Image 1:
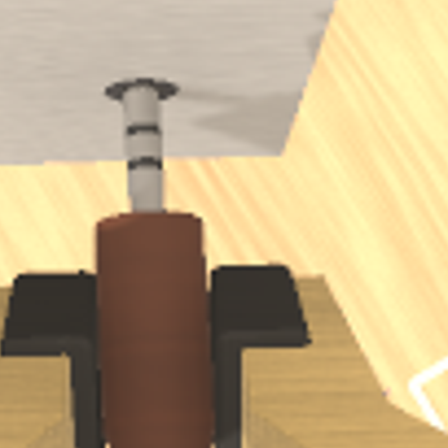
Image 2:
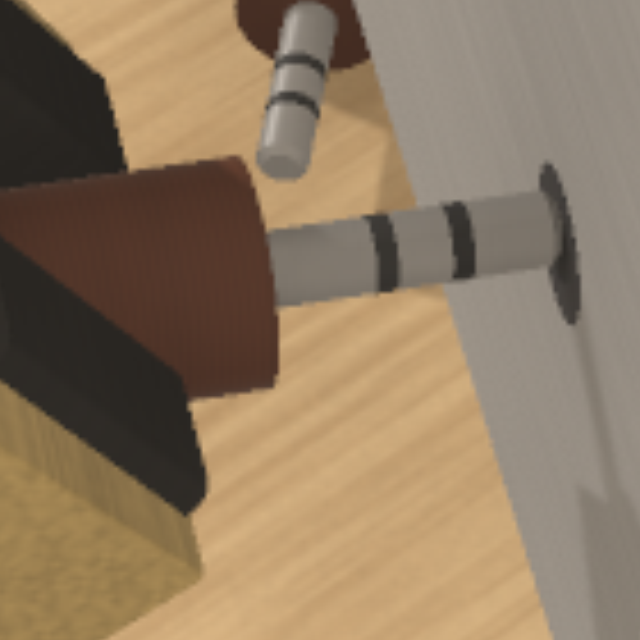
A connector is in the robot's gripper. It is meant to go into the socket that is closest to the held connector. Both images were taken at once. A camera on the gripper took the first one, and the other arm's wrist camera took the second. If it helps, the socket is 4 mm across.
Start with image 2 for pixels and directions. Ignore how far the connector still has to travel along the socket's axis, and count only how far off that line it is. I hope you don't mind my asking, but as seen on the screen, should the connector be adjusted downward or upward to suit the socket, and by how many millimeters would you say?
Downward, 0.8 mm
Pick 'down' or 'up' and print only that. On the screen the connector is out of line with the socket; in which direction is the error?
up
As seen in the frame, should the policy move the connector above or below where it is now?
Below
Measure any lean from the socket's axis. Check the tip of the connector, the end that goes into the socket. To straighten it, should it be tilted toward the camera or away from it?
Toward the camera
